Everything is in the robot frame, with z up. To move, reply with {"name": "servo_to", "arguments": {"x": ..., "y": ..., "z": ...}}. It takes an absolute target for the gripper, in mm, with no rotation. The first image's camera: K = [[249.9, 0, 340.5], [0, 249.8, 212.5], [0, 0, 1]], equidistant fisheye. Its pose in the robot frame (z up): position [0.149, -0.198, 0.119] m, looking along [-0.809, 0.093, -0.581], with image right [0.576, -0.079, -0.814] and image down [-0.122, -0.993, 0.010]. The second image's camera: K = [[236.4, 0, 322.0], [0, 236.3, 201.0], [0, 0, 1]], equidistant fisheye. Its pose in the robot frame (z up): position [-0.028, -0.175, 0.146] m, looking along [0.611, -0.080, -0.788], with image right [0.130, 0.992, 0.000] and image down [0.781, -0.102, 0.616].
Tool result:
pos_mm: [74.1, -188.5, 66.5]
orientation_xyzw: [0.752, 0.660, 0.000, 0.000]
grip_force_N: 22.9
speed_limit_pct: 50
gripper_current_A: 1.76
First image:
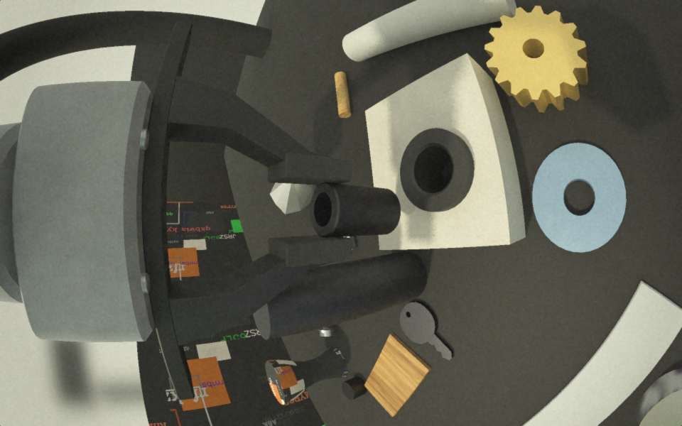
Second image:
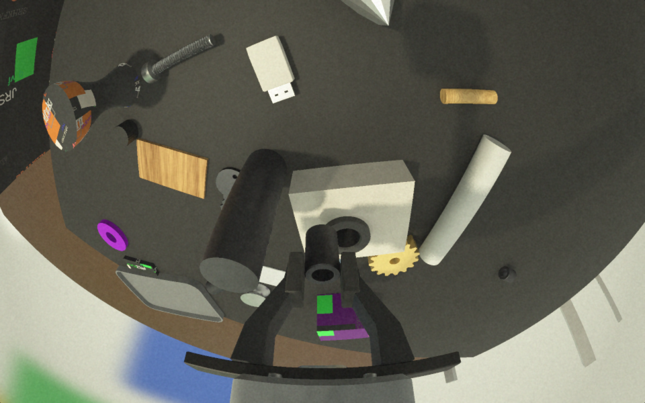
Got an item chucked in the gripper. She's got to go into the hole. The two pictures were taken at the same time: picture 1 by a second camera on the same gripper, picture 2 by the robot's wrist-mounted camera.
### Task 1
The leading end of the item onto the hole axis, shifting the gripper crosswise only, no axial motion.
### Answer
{"name": "servo_to", "arguments": {"x": 92.6, "y": -173.5, "z": 66.5}}
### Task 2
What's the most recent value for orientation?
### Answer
[0.752, 0.660, 0.000, 0.000]
